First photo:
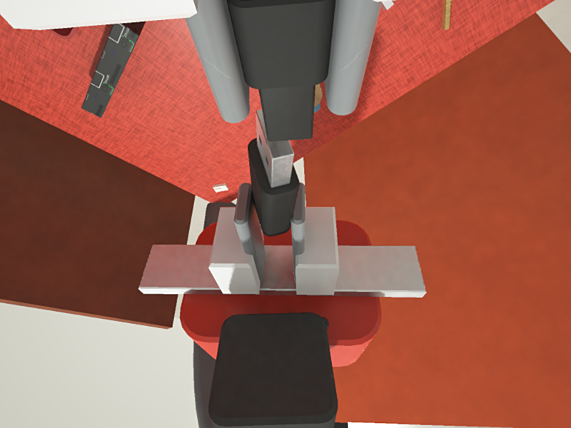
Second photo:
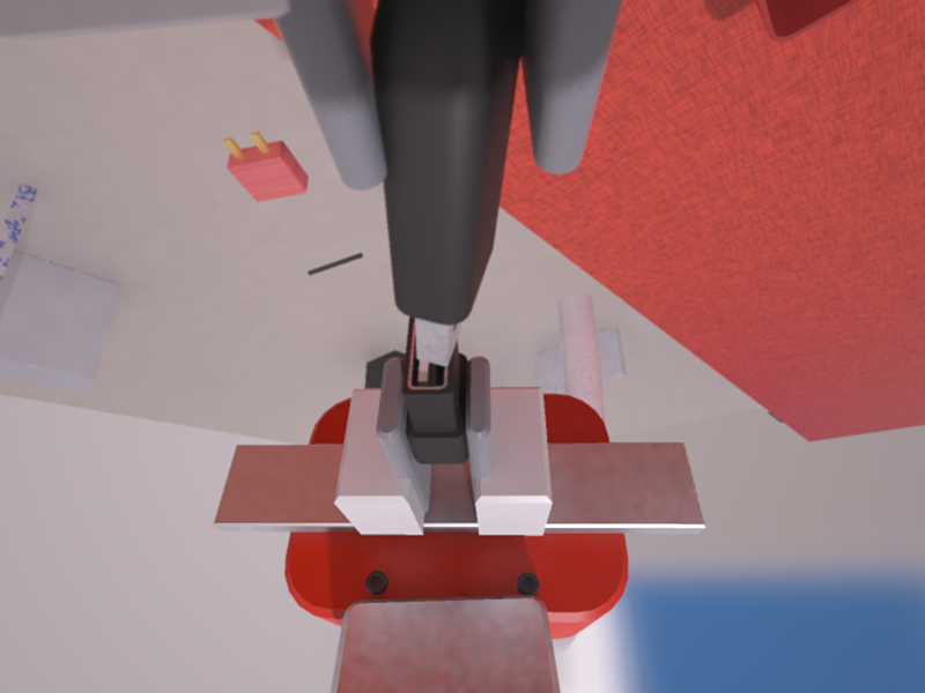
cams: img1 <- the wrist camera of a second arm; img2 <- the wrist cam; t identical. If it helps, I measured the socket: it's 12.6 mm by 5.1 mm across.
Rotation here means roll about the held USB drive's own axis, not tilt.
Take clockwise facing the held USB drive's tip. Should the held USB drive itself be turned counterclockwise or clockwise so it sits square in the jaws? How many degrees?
18° clockwise

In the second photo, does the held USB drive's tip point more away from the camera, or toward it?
away
